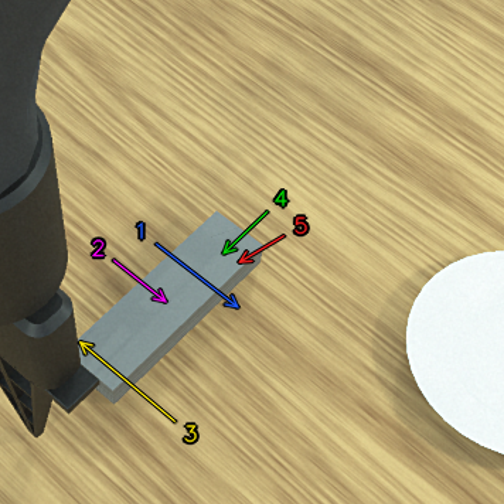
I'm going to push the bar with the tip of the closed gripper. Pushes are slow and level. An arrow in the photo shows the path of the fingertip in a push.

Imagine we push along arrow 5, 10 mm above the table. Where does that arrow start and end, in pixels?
From (284, 235) to (239, 261)

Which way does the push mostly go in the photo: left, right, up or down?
left

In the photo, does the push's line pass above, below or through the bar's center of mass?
Through it

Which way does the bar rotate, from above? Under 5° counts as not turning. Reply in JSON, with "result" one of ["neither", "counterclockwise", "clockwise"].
{"result": "neither"}
